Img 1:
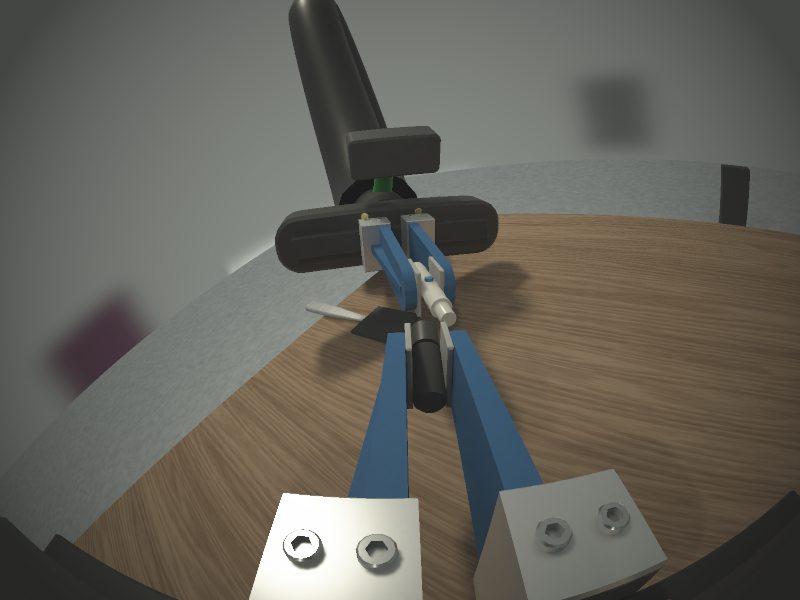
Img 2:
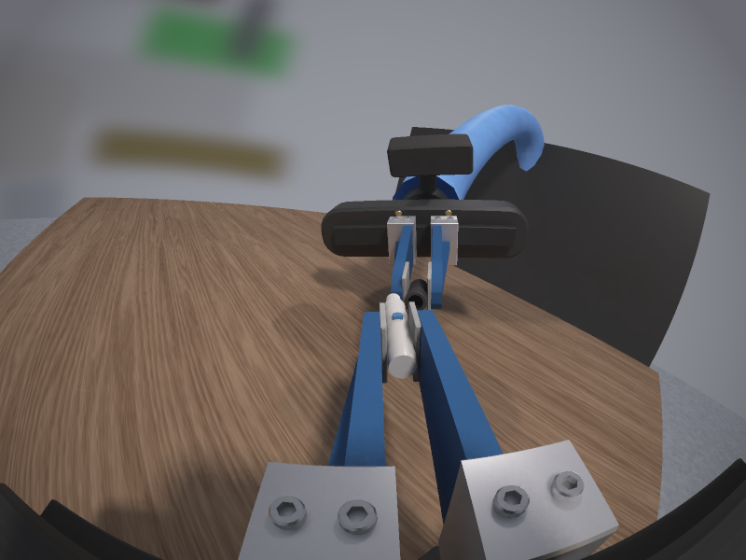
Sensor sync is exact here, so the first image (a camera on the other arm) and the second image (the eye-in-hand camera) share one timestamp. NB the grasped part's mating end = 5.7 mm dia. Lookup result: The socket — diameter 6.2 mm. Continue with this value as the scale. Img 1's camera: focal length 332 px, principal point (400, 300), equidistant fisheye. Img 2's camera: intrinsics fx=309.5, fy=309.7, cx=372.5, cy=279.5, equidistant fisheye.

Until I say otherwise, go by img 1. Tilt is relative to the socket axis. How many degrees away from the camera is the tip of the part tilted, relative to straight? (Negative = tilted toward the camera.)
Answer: -7°
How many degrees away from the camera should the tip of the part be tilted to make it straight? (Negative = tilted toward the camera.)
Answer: 7°
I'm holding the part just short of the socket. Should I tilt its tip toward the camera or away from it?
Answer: Away from the camera.
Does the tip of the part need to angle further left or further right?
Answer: Further left
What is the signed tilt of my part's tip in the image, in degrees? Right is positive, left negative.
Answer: 12°
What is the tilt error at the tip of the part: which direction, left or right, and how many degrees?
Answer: Right, 12°
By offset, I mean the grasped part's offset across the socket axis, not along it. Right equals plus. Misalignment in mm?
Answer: 8.8 mm
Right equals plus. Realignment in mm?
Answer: -8.8 mm
